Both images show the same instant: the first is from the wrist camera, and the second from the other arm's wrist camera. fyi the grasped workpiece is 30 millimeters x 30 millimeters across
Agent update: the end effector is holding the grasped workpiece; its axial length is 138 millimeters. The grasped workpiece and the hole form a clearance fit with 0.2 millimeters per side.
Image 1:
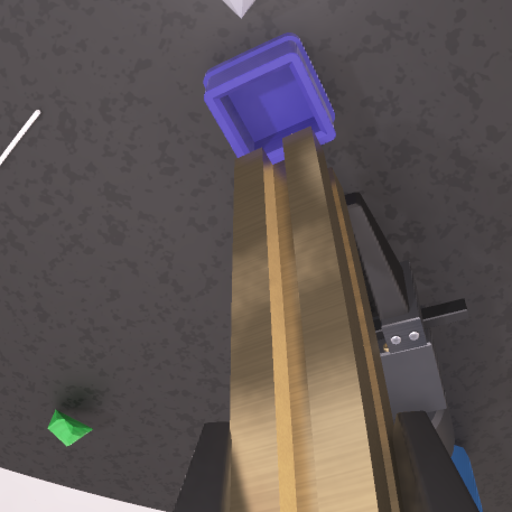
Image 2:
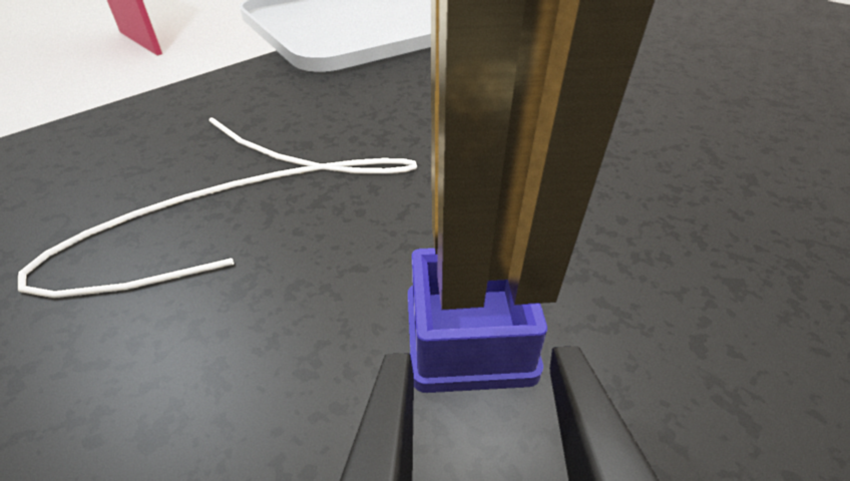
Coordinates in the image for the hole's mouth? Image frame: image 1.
(271,116)
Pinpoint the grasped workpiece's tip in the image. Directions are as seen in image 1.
(290,174)
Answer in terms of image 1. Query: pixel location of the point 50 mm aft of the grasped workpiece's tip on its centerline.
(300,265)
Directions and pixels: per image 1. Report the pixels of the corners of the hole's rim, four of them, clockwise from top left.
(219,100), (289,67), (321,132), (253,161)
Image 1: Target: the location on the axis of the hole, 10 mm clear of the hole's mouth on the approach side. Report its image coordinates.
(271,125)
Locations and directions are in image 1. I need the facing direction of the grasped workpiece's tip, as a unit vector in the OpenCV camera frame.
[-0.02, -0.71, 0.71]
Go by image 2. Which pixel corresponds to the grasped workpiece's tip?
(489,261)
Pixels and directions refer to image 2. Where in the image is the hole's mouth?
(474,287)
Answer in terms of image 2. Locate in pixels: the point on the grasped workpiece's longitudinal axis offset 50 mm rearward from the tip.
(510,104)
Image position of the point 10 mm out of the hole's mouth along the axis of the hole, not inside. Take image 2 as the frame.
(476,266)
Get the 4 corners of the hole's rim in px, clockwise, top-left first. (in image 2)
(427,258), (510,254), (529,321), (433,325)
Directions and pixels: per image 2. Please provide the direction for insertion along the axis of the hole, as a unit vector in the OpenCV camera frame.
[0.00, 0.74, 0.67]
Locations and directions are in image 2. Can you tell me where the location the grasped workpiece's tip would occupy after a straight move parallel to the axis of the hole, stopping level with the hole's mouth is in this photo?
(482,321)
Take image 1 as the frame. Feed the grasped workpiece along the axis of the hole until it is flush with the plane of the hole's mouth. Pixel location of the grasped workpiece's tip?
(287,144)
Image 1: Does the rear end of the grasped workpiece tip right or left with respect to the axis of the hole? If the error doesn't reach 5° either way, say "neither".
neither
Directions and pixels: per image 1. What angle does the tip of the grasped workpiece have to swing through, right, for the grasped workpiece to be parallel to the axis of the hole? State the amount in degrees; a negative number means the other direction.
1
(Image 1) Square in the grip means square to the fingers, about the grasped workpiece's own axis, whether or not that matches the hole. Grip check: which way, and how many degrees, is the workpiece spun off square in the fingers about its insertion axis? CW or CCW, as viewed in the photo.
CCW 23°
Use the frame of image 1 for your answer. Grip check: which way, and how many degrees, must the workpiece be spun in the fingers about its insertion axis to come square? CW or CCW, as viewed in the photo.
CW 23°
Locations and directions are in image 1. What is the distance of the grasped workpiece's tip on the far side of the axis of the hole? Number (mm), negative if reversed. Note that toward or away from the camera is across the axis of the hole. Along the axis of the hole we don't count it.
13
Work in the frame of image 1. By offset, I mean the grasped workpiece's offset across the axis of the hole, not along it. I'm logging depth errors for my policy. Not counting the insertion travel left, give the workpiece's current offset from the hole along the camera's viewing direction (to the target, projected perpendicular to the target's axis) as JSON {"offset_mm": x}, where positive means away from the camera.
{"offset_mm": 13}
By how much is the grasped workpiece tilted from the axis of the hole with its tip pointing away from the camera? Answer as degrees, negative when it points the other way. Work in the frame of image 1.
-6
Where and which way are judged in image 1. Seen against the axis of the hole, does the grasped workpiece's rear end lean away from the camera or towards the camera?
away
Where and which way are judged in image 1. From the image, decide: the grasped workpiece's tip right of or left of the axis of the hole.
right
